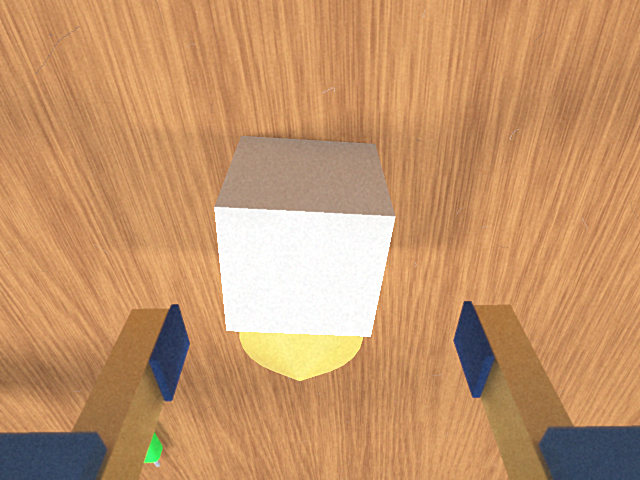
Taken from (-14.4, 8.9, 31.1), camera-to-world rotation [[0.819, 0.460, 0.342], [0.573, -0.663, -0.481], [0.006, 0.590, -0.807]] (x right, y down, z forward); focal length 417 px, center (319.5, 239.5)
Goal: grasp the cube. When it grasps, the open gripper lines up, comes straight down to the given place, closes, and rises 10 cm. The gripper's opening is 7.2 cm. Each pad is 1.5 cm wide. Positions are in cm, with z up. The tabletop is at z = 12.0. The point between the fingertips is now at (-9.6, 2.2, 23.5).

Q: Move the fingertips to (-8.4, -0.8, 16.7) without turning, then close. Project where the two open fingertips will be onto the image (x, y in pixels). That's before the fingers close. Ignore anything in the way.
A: (221, 254) and (384, 252)

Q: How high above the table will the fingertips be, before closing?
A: 4.7 cm

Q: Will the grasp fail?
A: No.

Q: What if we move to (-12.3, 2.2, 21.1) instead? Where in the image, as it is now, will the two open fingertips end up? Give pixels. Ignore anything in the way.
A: (120, 224) and (369, 221)

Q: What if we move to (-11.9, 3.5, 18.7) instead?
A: (172, 161) and (395, 158)
